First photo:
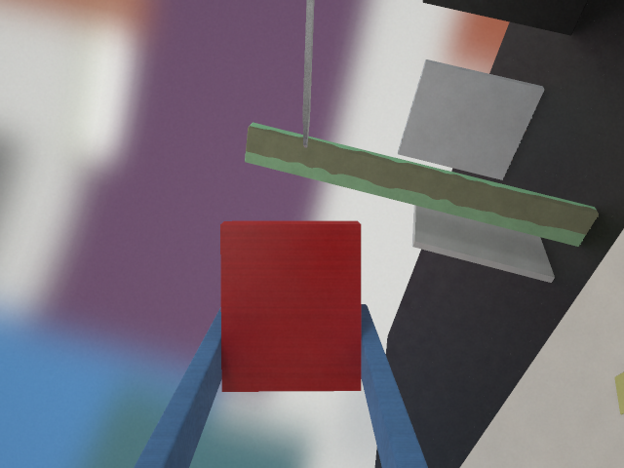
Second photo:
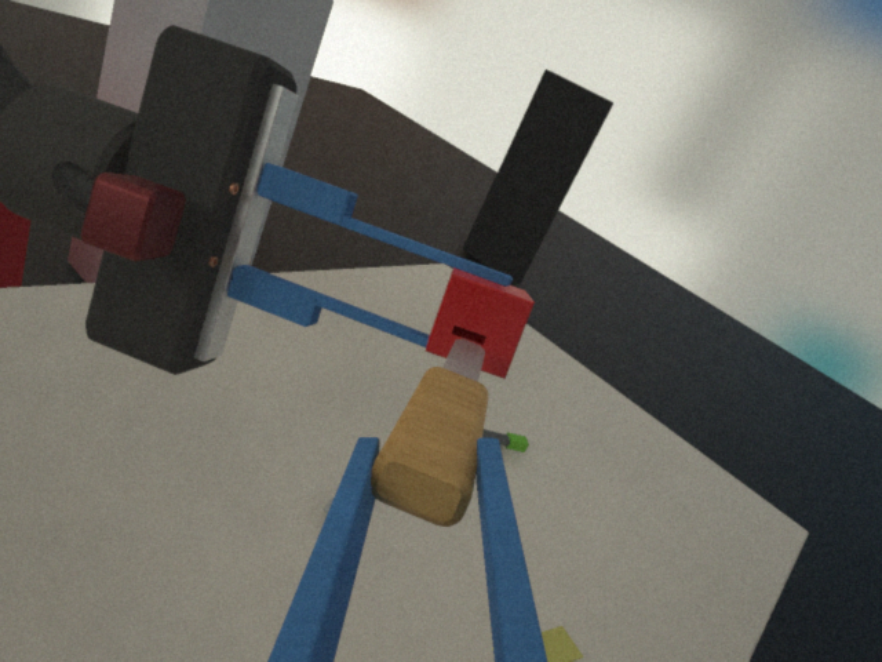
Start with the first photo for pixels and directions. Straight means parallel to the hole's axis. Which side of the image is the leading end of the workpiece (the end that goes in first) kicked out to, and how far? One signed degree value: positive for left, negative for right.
2°
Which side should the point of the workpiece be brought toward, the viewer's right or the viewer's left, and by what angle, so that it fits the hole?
The viewer's right, 2°
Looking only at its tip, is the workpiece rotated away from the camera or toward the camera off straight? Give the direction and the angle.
Away from the camera, 4°
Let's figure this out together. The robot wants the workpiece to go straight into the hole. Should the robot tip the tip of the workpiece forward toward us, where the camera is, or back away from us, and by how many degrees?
Forward toward us, 4 degrees.
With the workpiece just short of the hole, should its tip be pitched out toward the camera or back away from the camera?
Out toward the camera
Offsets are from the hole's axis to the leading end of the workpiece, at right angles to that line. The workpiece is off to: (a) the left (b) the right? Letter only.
a
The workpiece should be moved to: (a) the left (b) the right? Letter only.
b
